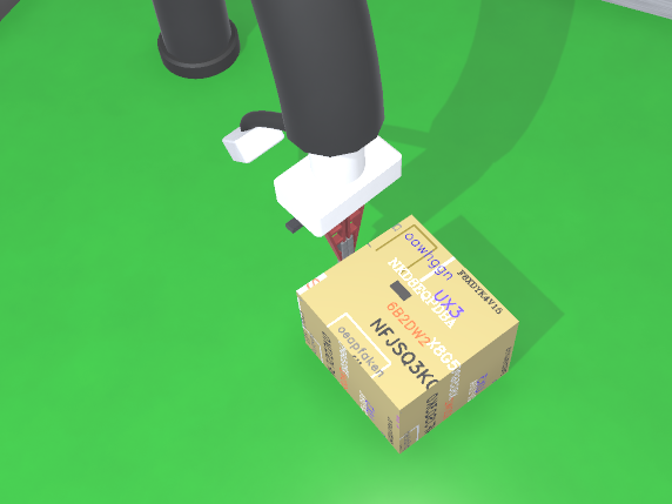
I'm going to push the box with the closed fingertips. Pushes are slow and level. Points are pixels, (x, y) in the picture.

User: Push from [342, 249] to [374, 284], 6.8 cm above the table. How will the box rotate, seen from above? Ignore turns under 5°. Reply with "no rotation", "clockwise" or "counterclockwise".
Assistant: no rotation
